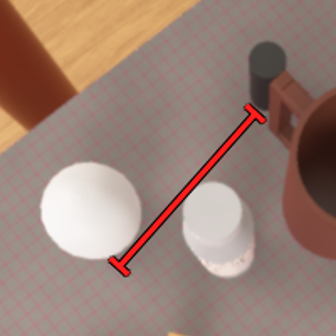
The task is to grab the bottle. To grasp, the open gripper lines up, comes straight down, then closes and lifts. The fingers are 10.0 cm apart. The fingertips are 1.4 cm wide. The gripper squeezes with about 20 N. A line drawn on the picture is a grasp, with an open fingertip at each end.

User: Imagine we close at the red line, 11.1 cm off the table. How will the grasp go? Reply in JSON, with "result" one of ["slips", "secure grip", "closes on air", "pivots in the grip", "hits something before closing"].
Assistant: {"result": "slips"}
